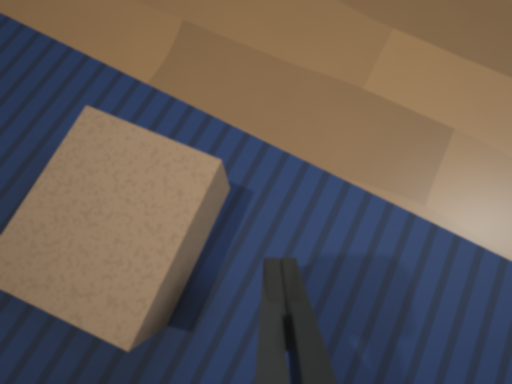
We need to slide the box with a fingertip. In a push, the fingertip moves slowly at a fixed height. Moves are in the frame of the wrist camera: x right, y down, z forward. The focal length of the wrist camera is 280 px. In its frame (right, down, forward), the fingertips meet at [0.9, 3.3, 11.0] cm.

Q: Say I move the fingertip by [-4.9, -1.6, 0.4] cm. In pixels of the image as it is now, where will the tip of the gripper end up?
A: [156, 233]

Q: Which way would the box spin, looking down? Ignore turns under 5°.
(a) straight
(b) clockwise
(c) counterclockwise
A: a
